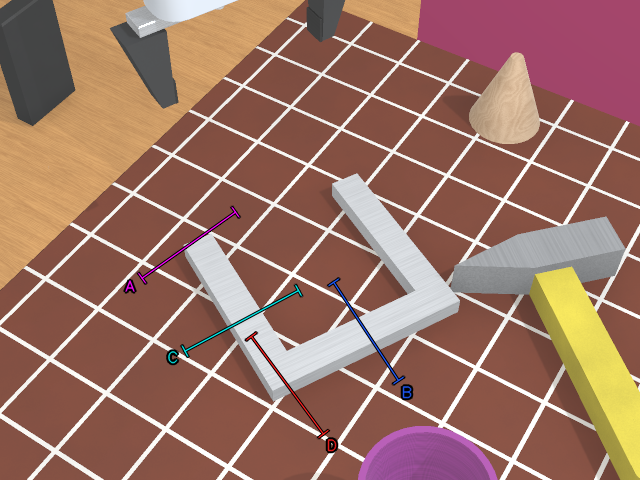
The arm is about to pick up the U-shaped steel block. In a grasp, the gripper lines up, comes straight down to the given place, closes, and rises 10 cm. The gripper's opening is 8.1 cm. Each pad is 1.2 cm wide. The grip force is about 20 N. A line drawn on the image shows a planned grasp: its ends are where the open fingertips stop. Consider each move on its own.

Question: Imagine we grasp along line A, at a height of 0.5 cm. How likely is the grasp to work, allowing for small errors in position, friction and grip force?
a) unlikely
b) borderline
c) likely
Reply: a

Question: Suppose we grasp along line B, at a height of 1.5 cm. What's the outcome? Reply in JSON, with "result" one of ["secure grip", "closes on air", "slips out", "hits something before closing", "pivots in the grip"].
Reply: {"result": "closes on air"}
